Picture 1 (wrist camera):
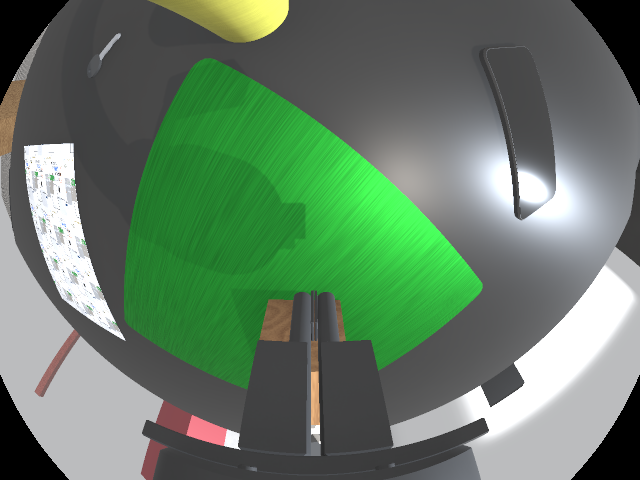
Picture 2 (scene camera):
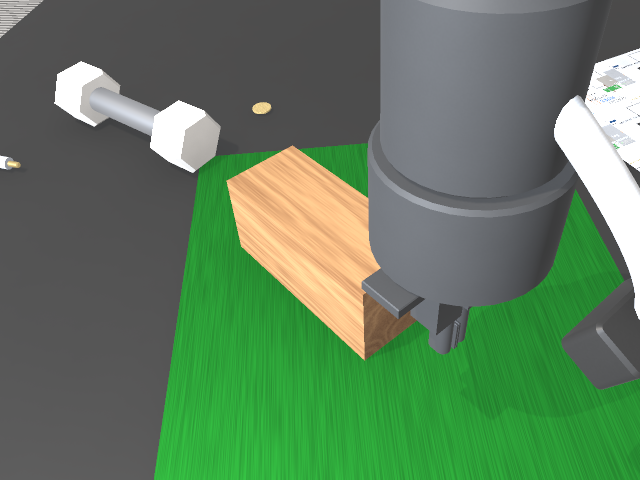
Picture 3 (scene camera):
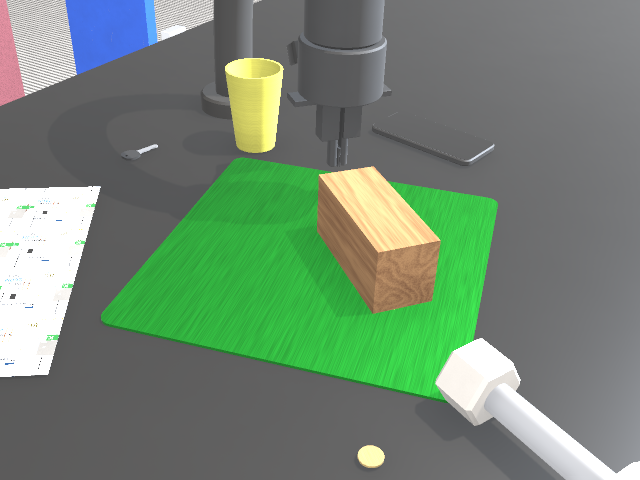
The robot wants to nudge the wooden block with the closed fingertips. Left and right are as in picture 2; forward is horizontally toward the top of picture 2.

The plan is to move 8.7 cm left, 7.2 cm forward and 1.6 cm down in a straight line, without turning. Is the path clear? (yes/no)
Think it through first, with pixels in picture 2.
Path of the gripper's tip: (446, 340) to (297, 271)
Height above the table: 4.8 cm to 3.2 cm
After 4.0 cm, a finger hits the wooden block at (389, 275).
Answer: no
